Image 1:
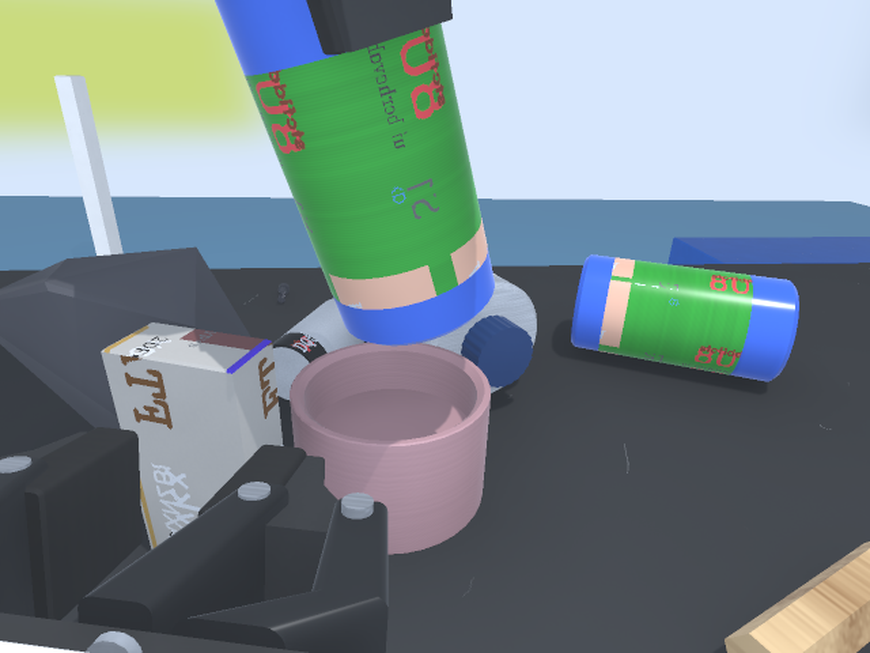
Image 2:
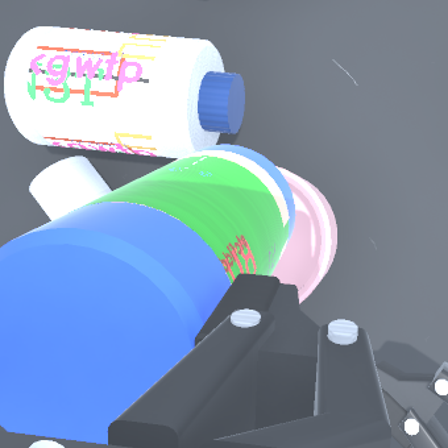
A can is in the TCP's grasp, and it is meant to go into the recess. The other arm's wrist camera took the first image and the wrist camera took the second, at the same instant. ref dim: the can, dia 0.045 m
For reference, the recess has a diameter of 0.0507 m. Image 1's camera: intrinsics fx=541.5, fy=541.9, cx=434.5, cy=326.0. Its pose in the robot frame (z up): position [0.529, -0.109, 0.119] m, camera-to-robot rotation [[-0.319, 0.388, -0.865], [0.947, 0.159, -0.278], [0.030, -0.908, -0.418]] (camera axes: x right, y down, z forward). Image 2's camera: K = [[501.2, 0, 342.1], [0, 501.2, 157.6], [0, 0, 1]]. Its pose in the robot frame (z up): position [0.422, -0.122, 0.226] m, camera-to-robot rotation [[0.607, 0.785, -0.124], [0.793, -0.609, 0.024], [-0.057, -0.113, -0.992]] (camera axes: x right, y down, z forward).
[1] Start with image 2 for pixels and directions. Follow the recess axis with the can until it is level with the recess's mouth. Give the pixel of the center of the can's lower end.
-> [246, 209]
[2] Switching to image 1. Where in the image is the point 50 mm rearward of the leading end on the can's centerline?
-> [367, 131]
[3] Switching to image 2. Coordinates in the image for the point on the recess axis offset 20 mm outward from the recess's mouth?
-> [240, 243]
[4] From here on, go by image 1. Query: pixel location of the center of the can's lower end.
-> [419, 303]
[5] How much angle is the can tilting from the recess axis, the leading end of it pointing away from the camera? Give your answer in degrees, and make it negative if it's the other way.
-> 8.0
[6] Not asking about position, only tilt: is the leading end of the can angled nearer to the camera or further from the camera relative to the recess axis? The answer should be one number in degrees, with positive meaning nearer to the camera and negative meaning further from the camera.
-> -8.0
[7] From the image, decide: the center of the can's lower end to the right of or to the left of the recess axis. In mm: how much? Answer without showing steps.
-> right, 8.1 mm
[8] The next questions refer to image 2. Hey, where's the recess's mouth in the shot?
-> [254, 240]
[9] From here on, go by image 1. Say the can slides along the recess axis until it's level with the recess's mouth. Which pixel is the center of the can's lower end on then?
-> [418, 369]
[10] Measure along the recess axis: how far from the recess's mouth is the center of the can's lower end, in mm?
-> 22.3 mm
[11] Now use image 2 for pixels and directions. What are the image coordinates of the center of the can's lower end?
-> [230, 209]
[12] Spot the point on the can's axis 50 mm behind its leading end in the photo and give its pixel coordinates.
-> [167, 270]
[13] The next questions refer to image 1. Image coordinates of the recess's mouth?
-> [391, 384]
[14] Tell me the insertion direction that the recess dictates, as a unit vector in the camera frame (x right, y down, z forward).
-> [-0.03, 0.91, 0.42]
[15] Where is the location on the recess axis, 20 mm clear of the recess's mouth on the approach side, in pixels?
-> [391, 322]
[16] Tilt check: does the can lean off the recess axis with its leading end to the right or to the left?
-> right
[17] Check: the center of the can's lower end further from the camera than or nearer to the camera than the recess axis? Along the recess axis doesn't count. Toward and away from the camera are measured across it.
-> further
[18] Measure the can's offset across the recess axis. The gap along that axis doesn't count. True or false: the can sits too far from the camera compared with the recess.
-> True
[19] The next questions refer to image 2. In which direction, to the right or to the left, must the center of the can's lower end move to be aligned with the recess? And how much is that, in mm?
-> right, 3.1 mm
